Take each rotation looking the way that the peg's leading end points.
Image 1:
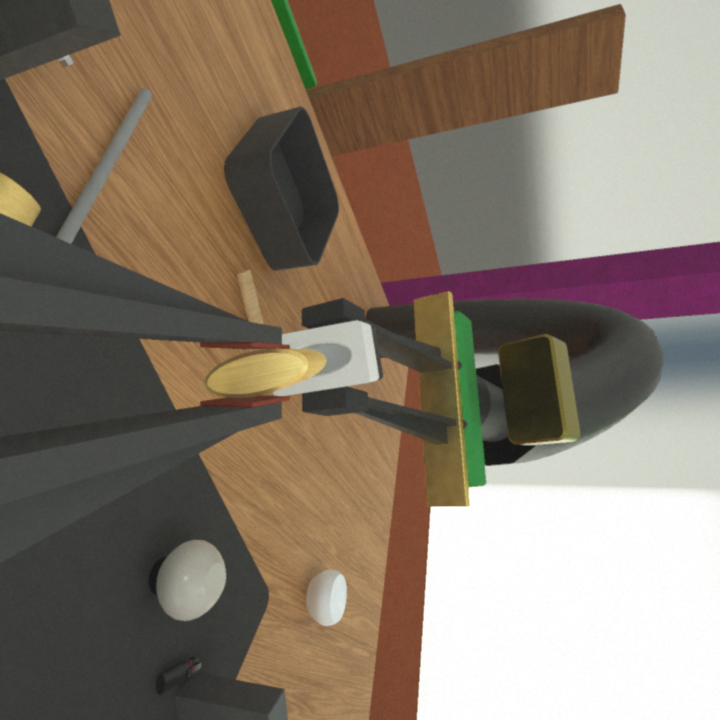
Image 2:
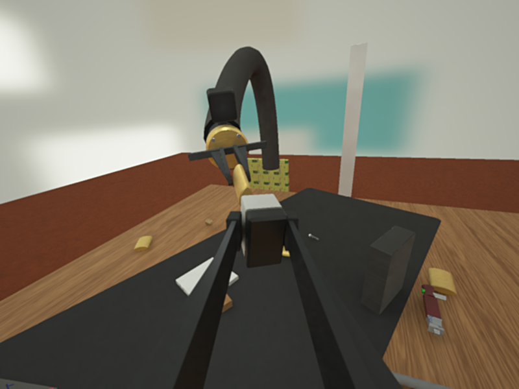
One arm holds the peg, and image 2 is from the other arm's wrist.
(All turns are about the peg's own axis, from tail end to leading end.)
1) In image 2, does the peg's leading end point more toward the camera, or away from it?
toward
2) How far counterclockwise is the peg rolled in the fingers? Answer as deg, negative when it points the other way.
+12
